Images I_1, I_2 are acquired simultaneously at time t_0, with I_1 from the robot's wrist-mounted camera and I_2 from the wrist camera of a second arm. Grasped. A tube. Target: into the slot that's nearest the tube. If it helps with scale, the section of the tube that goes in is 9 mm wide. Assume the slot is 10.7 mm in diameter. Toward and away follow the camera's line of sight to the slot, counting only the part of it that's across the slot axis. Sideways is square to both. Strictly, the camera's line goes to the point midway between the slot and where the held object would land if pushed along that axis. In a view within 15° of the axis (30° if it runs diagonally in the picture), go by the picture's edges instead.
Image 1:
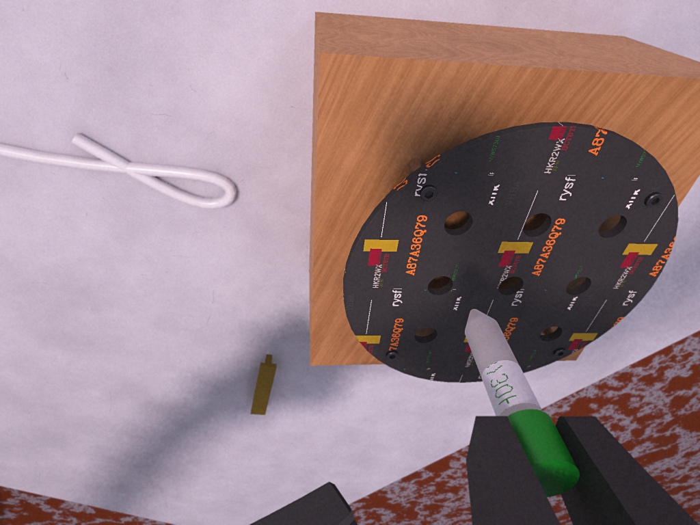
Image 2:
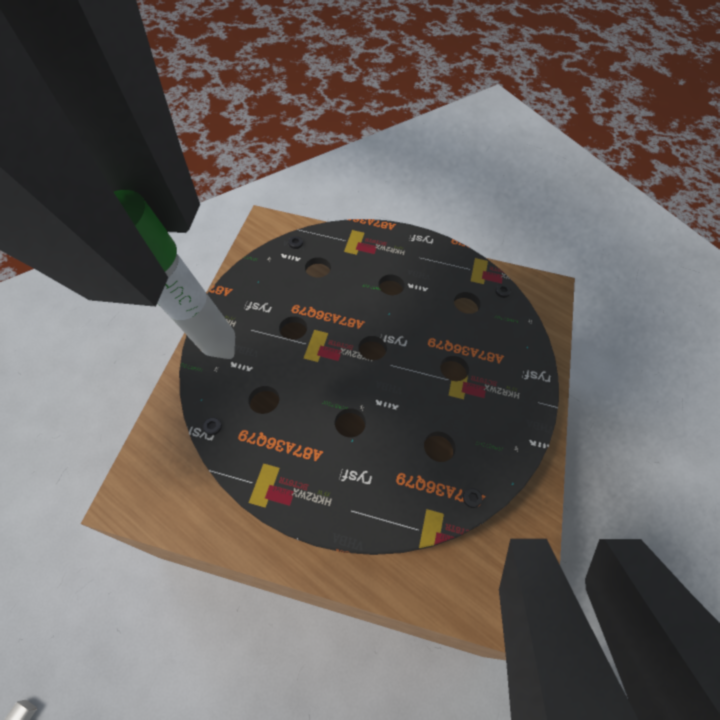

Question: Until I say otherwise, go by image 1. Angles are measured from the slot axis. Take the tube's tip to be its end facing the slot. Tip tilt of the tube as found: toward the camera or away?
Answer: As found, the tip is tilted 11° away from the camera.

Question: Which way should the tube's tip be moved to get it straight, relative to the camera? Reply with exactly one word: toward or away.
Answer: toward

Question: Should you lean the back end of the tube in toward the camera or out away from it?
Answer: away

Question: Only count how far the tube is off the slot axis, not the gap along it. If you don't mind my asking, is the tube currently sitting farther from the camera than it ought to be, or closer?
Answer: closer

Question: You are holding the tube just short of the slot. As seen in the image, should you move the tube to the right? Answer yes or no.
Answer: Yes

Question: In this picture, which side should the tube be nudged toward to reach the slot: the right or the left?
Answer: It should be nudged toward the right.

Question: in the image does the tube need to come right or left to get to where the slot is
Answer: right
